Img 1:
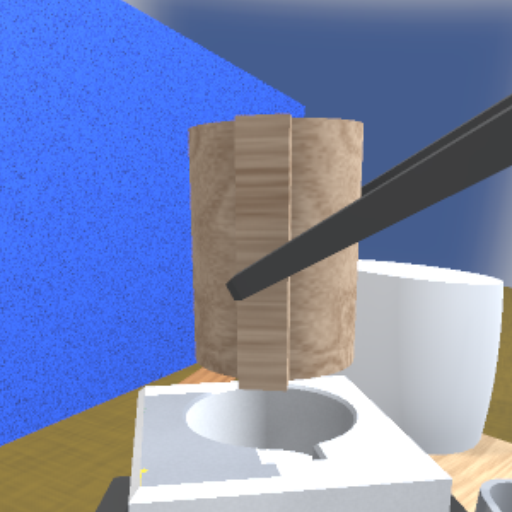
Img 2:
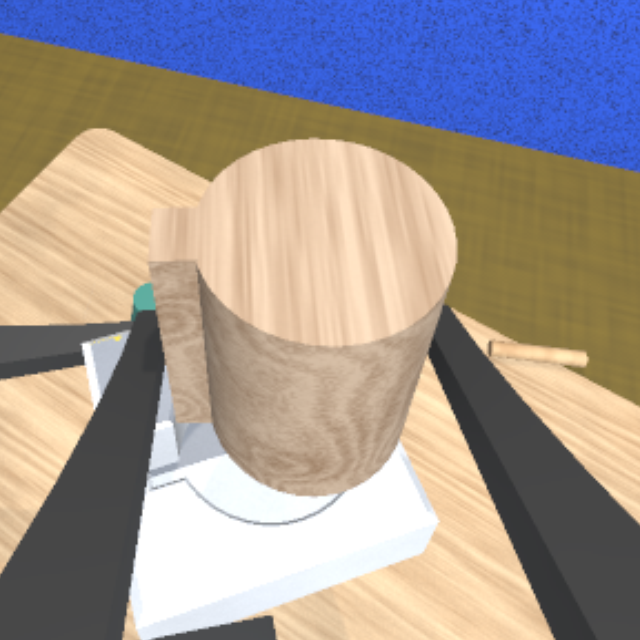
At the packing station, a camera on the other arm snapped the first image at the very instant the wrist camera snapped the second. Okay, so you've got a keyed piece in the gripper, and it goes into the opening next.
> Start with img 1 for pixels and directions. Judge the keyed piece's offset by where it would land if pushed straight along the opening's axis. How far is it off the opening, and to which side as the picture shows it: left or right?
1.2 mm to the right
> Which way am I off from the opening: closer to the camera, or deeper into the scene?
Deeper into the scene.
